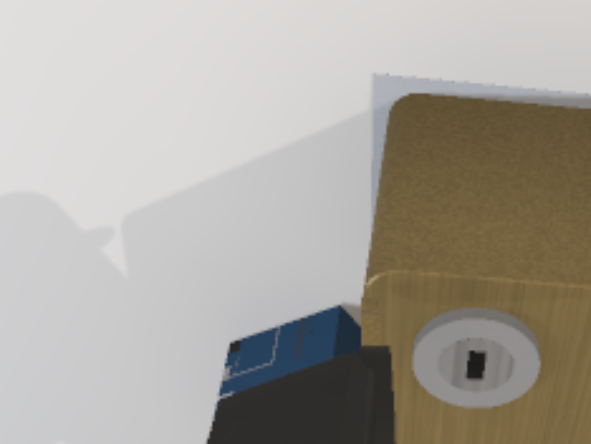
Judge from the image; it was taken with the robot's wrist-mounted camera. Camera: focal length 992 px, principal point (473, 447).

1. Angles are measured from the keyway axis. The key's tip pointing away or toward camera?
away
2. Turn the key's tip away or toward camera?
toward
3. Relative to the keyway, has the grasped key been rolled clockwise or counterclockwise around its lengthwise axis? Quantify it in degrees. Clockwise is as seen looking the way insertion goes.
Counterclockwise, 0.4 deg
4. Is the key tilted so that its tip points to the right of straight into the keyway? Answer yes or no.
no
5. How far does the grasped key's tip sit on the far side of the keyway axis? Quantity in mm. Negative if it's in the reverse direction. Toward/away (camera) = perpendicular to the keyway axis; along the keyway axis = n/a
-12.2
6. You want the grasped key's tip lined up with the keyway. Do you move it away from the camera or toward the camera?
Away
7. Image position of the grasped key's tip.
(369, 303)
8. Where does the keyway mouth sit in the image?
(476, 365)
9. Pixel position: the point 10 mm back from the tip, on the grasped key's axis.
(371, 344)
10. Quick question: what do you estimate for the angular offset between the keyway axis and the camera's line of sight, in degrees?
46.0 deg
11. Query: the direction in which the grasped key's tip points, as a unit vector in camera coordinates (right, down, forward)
[-0.10, -0.68, 0.72]
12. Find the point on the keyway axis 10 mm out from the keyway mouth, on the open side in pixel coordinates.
(474, 412)
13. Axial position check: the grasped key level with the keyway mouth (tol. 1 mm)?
Yes
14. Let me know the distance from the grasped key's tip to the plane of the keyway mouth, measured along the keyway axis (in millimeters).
0.9 mm
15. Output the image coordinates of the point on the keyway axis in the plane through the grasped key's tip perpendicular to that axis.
(476, 369)
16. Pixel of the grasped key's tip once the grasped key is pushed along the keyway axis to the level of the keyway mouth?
(369, 299)
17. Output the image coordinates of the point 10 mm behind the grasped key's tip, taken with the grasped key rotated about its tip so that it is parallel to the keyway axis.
(362, 351)
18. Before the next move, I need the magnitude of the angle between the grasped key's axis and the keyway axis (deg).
10.2 deg
